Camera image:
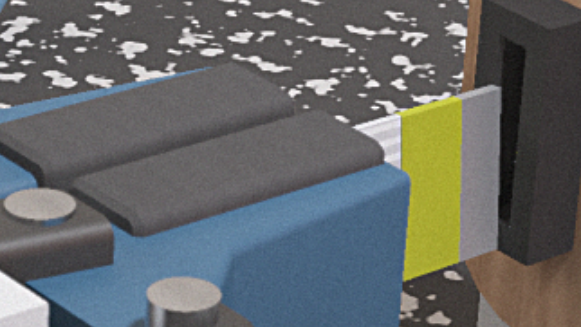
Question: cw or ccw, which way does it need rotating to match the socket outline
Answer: cw
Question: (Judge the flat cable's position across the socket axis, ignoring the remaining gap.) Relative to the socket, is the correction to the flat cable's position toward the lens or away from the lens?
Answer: Toward the lens
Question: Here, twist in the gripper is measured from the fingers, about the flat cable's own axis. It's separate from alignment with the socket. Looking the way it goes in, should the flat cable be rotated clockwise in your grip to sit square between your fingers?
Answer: Yes
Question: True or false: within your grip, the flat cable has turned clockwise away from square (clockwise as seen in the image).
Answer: False
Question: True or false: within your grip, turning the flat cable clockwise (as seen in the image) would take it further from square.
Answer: False
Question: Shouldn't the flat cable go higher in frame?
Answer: Yes
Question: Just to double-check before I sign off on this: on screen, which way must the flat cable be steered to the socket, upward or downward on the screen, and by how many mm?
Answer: Upward, 2 mm
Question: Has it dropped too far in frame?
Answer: Yes
